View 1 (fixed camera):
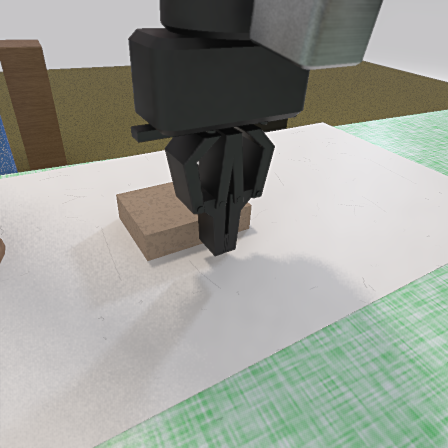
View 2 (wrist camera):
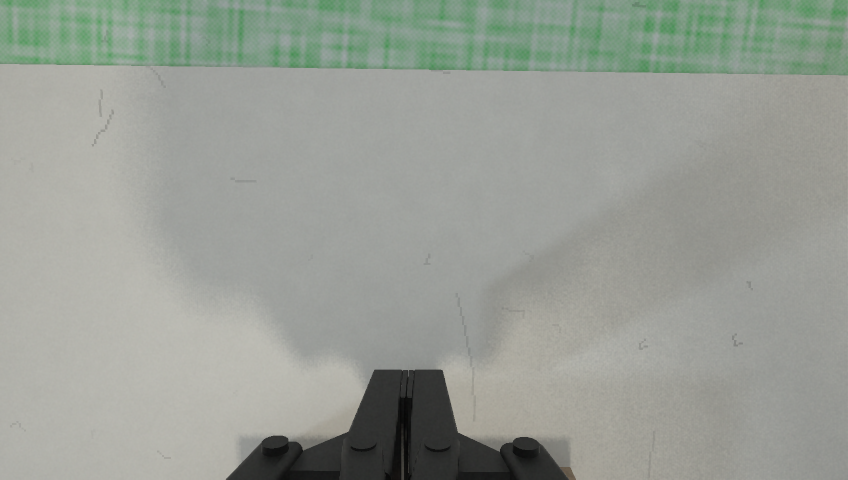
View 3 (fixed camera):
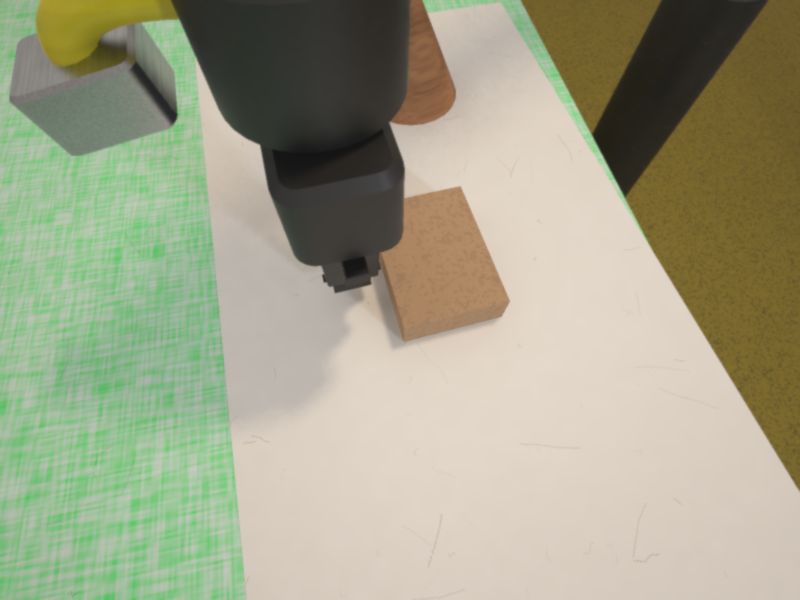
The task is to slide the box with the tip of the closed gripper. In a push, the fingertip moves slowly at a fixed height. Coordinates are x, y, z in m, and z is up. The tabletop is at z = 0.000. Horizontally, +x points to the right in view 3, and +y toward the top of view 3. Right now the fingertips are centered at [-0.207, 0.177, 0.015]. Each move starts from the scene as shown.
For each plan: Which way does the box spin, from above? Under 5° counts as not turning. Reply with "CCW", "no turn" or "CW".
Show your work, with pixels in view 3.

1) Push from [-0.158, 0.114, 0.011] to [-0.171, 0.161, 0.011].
Center of mass: [433, 260]
Path: [430, 377] to [406, 303]
Looking along the push, its line passes 0.025 m left of the center of mass.
Pushing on the left turns it clockwise.
Answer: CW

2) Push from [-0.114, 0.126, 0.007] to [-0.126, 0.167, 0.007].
Center of mass: [433, 260]
Path: [503, 358] to [478, 297]
Looking along the push, its line passes 0.021 m right of the center of mass.
Pushing on the right turns it counterclockwise.
Answer: CCW

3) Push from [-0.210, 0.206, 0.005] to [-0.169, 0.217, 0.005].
Center of mass: [433, 260]
Path: [349, 246] to [409, 233]
Looking along the push, its line passes 0.029 m left of the center of mass.
Pushing on the left turns it clockwise.
Answer: CW

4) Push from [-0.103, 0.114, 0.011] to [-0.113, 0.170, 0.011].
Center of mass: [433, 260]
Path: [526, 376] to [498, 291]
Looking along the push, its line passes 0.036 m right of the center of mass.
Pushing on the right turns it counterclockwise.
Answer: CCW

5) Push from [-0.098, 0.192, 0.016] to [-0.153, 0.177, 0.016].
Center of mass: [433, 260]
Path: [520, 257] to [436, 277]
Looking along the push, its line passes 0.015 m left of the center of mass.
Pushing on the left turns it clockwise.
Answer: CW

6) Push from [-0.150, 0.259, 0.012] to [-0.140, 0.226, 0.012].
Center of mass: [433, 260]
Path: [436, 178] to [451, 216]
Looking along the push, its line passes 0.022 m left of the center of mass.
Pushing on the left turns it clockwise.
Answer: CW
